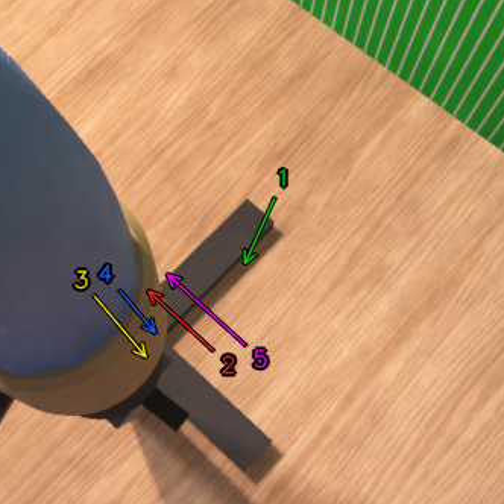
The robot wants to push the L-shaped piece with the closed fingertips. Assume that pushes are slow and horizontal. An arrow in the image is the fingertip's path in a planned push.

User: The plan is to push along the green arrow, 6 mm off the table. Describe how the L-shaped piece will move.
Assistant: It slides along with almost no turn.
